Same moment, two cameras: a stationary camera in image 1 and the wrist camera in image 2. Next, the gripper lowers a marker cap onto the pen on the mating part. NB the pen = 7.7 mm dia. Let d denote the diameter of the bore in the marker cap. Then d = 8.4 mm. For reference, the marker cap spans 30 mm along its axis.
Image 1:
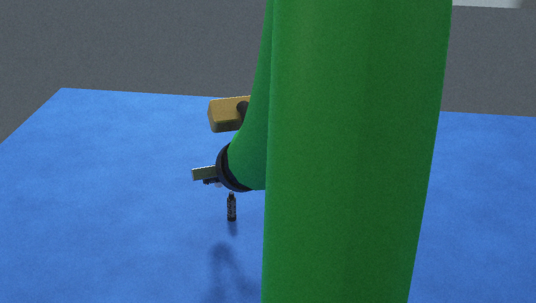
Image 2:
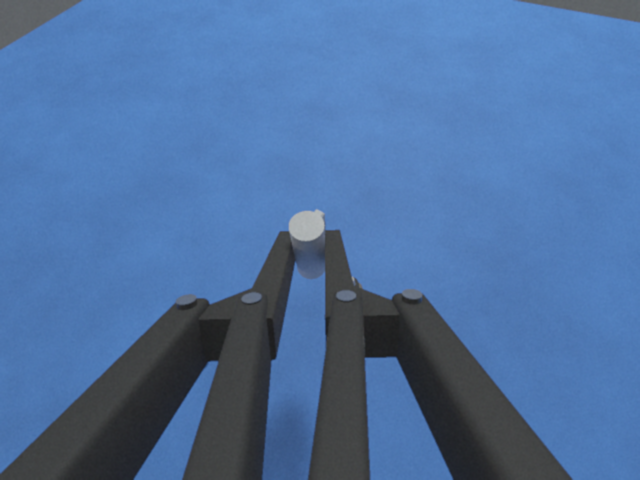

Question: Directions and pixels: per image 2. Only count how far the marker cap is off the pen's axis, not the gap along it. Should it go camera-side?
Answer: Yes.
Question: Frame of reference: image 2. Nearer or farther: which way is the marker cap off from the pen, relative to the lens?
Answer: Farther
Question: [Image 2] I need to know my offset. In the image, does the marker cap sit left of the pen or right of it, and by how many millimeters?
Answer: Left of it, 16 mm
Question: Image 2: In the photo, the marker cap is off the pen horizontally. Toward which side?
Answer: The left side
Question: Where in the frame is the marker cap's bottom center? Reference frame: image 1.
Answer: (218, 185)
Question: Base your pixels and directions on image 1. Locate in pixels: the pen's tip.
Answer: (231, 190)
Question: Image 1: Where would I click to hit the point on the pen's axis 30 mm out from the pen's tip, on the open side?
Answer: (231, 171)
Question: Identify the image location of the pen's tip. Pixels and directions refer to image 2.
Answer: (351, 279)
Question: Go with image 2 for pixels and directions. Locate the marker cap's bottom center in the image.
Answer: (311, 266)
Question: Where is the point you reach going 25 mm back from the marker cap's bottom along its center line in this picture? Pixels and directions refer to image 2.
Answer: (307, 233)
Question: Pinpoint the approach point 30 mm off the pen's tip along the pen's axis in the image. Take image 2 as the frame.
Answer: (354, 243)
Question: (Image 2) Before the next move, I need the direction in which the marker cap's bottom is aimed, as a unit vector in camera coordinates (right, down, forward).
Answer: [0.02, 0.53, 0.85]
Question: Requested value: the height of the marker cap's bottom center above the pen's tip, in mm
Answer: 10 mm
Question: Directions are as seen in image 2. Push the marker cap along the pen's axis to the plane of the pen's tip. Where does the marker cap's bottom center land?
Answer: (313, 277)
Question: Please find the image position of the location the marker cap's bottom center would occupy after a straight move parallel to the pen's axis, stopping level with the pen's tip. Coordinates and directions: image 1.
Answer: (219, 192)
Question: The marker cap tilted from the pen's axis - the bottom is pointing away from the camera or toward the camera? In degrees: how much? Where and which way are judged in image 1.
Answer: 0°
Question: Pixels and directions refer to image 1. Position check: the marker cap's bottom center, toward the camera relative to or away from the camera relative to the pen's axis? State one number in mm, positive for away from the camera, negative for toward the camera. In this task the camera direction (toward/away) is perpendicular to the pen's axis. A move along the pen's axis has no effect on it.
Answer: -3
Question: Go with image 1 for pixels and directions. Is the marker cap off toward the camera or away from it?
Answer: toward
